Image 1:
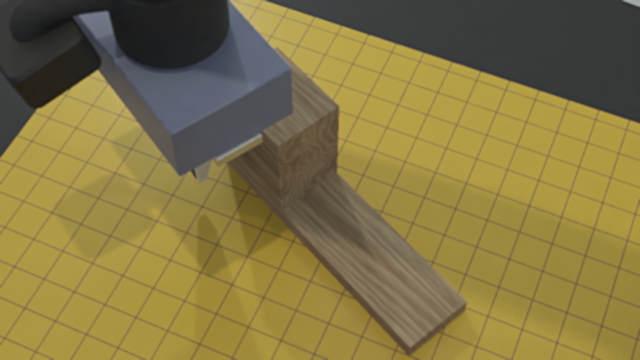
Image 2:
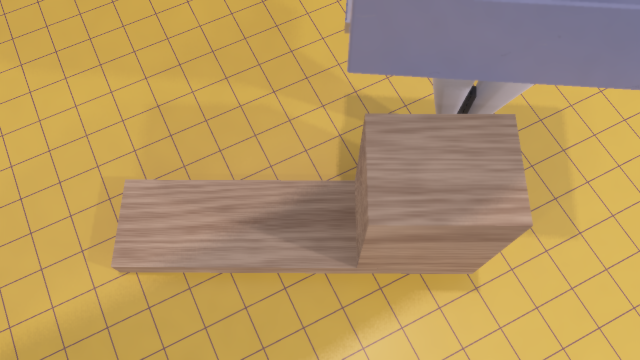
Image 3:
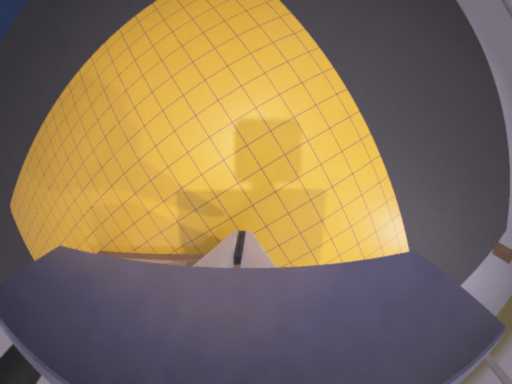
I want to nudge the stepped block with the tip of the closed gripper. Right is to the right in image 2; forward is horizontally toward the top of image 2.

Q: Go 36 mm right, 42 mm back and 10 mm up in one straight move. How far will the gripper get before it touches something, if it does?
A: About 19 mm
